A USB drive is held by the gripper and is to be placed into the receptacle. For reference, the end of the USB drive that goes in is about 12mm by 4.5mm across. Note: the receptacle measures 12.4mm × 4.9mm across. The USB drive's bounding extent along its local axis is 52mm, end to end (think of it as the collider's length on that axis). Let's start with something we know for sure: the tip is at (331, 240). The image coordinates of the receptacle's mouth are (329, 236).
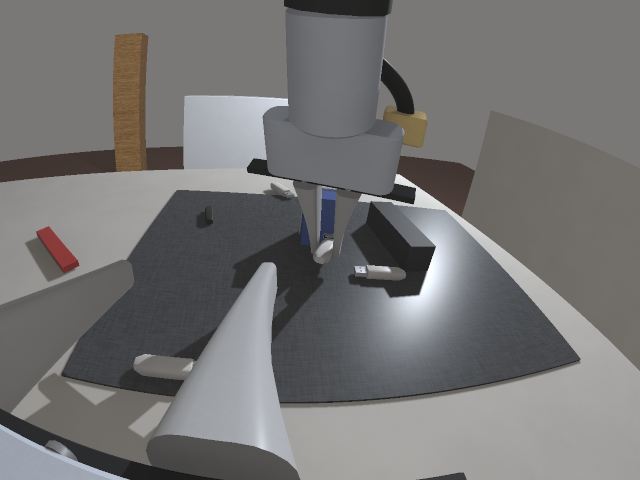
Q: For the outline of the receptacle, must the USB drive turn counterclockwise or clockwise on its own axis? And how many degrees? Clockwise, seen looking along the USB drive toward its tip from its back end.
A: 0°

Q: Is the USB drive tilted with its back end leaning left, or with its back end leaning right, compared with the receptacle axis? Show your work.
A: Tip at (331, 240)
50 mm back along its center line: (320, 259)
If it were straight, that would be at (336, 267)
The difference has a component of 14.3 px left
At about 1.11 px/mm, that's 14.3 / 1.11 = 12.9 mm
Its back end leans asin(12.9 / 50) = 15° that way, so its tip points right
Answer: Left

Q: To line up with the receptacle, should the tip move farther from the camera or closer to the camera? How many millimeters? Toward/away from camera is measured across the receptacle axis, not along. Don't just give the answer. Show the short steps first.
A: Tip at (331, 240), receptacle at (329, 236)
Gap along the axis ≈ 12.3 mm
Pushed straight in, it lands at (329, 235)
Its miss has a component of 1.2 px closer to the camera
Scale that way ≈ 0.82 px/mm
Offset = 1.2 / 0.82 = 1.5 mm
Answer: 1.5 mm farther

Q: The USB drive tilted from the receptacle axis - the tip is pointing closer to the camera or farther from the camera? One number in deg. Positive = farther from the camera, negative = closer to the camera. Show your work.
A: Tip at (331, 240)
50 mm back along its center line: (320, 259)
If it were straight, that would be at (336, 267)
The difference has a component of 9.5 px closer to the camera
At about 0.92 px/mm, that's 9.5 / 0.92 = 10.3 mm
Its back end leans asin(10.3 / 50) = 12° that way, so its tip points farther from the camera
Answer: 12
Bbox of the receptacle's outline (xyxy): [323, 234, 335, 238]
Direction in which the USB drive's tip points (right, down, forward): [0.23, -0.33, 0.92]
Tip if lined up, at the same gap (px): (330, 242)
